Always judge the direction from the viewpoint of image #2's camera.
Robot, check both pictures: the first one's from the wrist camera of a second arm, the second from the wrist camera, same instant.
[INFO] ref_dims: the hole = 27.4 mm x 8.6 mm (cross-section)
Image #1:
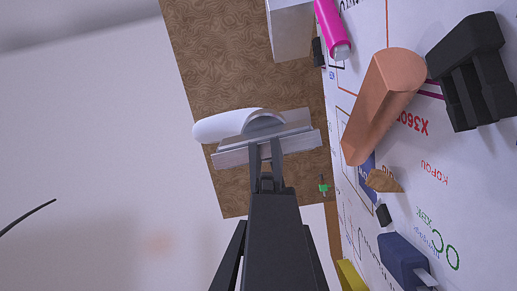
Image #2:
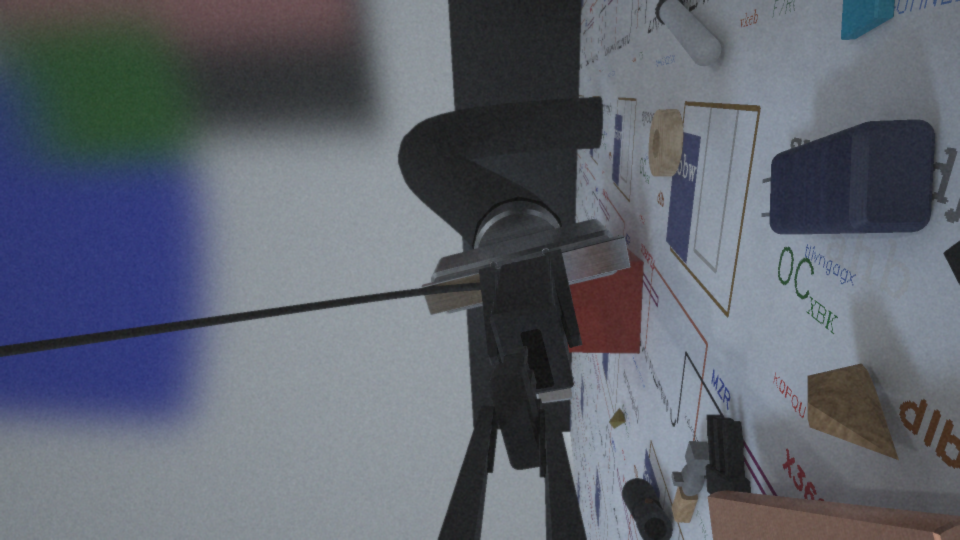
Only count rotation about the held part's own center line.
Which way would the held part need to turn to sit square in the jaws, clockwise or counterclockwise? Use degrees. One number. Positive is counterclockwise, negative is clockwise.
-17

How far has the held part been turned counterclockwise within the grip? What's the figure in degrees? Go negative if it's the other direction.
17
